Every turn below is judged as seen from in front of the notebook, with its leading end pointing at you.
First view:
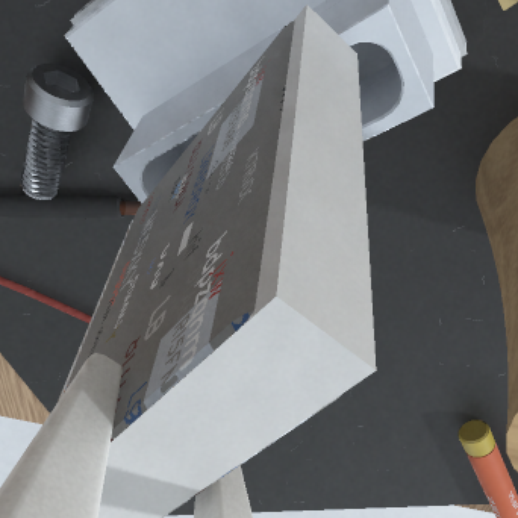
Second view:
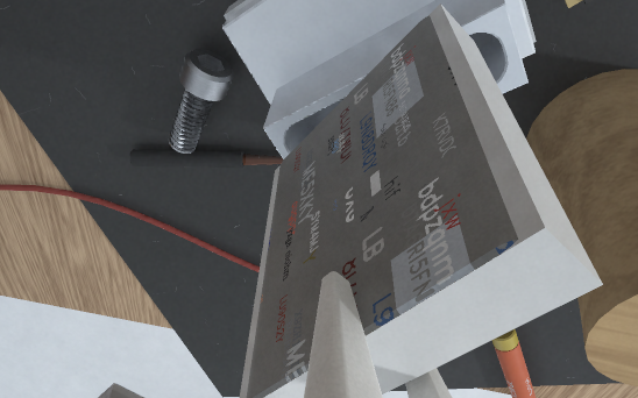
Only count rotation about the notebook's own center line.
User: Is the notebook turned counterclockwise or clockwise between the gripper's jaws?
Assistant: clockwise
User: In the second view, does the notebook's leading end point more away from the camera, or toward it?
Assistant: away
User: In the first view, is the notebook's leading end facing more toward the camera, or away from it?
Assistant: away
